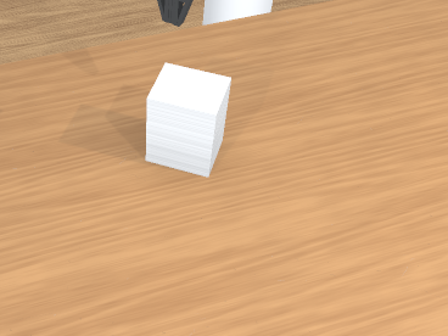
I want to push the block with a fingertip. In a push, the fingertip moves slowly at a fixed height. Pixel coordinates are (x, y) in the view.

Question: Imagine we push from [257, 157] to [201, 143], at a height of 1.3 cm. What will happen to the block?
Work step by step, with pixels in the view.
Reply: In the view, it goes mostly left.
The center of mass is at [187, 120]. Projected to the push's height, it's at [185, 139].
The push's line passes through the center of mass.
Pushing left, through the center of mass, slides it with almost no turn.
Answer: It slides along with almost no turn.
